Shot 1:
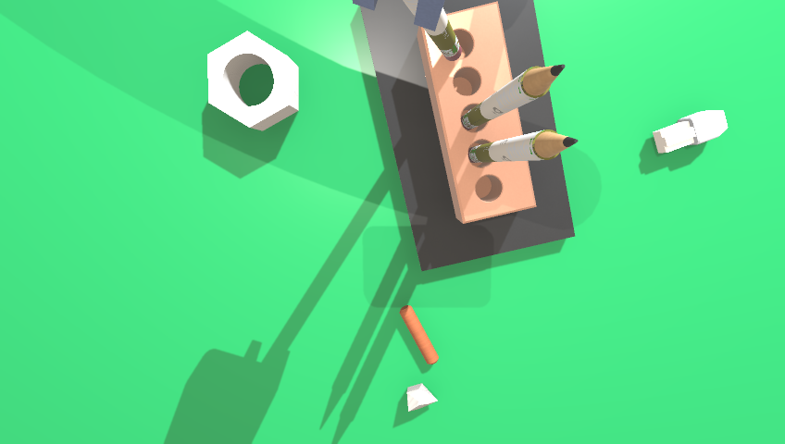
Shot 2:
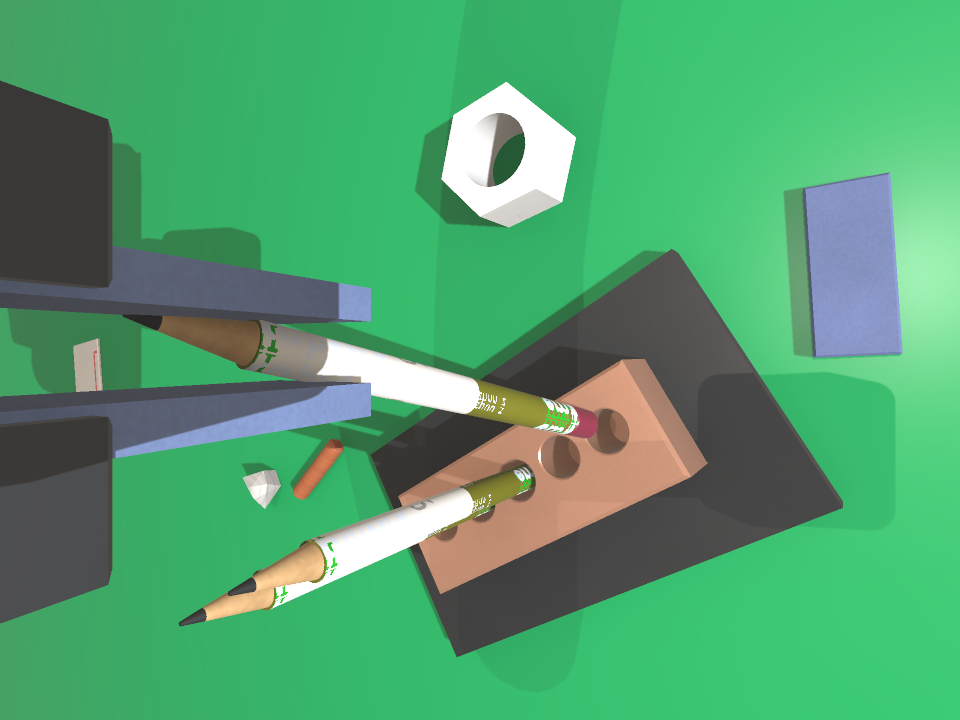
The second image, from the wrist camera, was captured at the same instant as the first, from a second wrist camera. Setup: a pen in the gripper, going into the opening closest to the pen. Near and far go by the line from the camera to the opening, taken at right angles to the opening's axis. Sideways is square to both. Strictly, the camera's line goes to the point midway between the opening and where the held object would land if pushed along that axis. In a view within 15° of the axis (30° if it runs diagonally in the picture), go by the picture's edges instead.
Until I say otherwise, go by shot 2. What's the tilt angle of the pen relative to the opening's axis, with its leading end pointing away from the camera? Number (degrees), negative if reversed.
-4
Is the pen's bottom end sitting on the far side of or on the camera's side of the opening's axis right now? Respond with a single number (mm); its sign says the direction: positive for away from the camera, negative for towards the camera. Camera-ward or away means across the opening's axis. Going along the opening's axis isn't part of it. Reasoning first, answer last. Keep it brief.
Shot 2: leading end at (587, 424), opening at (605, 431)
Shot 1: leading end at (452, 52), opening at (459, 44)
Let g be the gap along the axis, d the offset away from shot 2's camera, and s the offset downward in shot 2
s ≈ -3.3 mm
In shot 2 it looks 4.1 mm out along the axis: 0.36 g + 0.93 d + 0.03 s = 4.1
In shot 1 it looks -4.1 mm out along the axis: 0.31 g - 0.82 d + 0.49 s = -4.1
Solving: g = 1.9 mm, d = 3.8 mm
Answer: 3.8
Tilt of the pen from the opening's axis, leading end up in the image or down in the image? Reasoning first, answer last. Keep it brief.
Leading end at (587, 424)
50 mm back along its center line: (470, 396)
If it were straight, that would be at (496, 450)
The difference has a component of 59.7 px up in the image
At about 4.74 px/mm, that's 59.7 / 4.74 = 12.6 mm
Its rear end leans asin(12.6 / 50) = 15° that way, so its leading end points down in the image
Answer: down
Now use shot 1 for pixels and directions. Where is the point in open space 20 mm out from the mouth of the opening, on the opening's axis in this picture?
(467, 29)
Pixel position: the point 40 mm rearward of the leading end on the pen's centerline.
(440, 30)
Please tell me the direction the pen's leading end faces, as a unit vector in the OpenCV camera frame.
[0.25, -0.21, 0.94]
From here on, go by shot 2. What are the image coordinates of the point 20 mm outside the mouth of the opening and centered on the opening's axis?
(577, 440)
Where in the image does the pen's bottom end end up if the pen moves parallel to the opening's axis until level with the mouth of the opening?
(589, 423)
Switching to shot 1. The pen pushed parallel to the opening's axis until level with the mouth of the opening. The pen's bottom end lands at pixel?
(452, 53)
